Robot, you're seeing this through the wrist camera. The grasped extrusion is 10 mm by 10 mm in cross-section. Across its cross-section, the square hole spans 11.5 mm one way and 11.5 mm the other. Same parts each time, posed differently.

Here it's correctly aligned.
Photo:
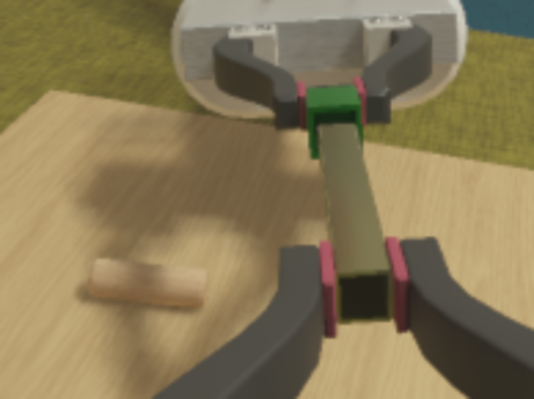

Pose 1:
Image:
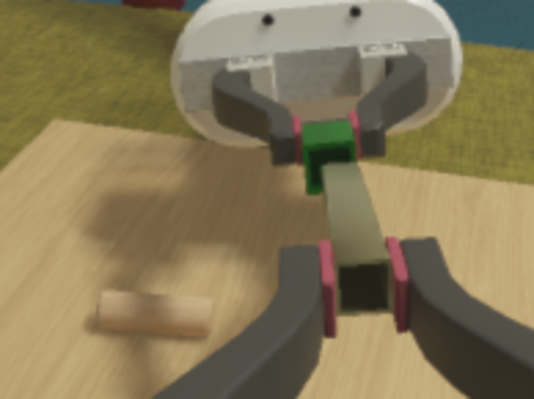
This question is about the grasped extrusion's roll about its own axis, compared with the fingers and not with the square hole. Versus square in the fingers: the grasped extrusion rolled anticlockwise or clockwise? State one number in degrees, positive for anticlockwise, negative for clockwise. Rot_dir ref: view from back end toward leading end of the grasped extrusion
0
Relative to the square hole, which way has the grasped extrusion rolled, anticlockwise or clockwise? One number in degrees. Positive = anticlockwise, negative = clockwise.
-2

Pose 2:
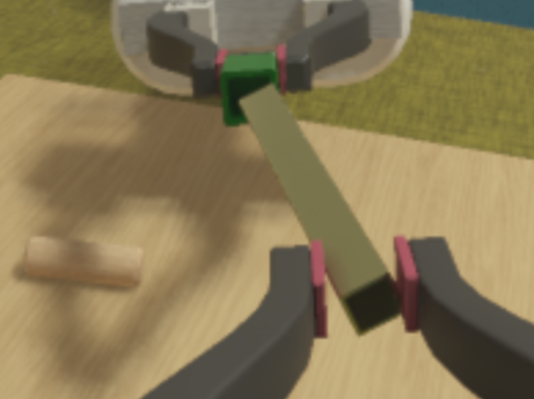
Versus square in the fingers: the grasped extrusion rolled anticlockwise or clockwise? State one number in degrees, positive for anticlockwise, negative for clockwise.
20
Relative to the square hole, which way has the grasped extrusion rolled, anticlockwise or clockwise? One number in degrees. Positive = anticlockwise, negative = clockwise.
21
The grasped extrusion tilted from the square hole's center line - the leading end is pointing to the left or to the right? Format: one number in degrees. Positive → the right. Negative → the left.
-13
